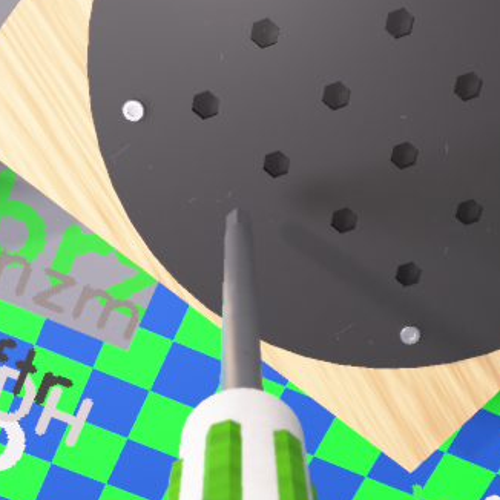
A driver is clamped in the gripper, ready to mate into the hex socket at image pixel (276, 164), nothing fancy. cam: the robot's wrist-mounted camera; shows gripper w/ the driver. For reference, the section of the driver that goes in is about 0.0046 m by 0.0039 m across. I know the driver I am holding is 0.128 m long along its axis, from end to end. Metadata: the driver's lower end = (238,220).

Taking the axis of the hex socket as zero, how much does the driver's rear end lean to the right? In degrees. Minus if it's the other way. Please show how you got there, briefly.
Tip at (238,220)
50 mm back along its center line: (240,326)
If it were straight, that would be at (231,347)
The difference has a component of 9.6 px to the right
At about 8.18 px/mm, that's 9.6 / 8.18 = 1.2 mm
Its rear end leans asin(1.2 / 50) = 1° that way, so its tip points to the left
Answer: +1

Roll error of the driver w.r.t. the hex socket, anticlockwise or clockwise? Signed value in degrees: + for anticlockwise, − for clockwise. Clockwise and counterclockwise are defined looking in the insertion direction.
+20

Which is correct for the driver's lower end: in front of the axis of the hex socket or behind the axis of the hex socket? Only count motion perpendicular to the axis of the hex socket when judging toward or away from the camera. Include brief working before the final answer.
Tip at (238,220), hex socket at (276,164)
Gap along the axis ≈ 16.7 mm
Pushed straight in, it lands at (240,192)
Its miss has a component of 27.8 px away from the viewer
Scale that way ≈ 5.26 px/mm
Offset = 27.8 / 5.26 = 5.3 mm
Answer: behind

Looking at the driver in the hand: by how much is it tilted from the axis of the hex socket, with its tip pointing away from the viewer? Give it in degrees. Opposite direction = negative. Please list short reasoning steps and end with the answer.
If it were straight, the driver would be seen about 18° from end-on
It's seen about 15° from end-on
Its rear end leans 18 - 15 = 3° toward the viewer, so its tip points away from the viewer
Answer: +3

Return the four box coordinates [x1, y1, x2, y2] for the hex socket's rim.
[263, 150, 289, 177]

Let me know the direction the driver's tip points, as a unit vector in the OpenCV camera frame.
[-0.02, -0.35, 0.94]

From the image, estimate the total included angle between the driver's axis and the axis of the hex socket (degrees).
3°
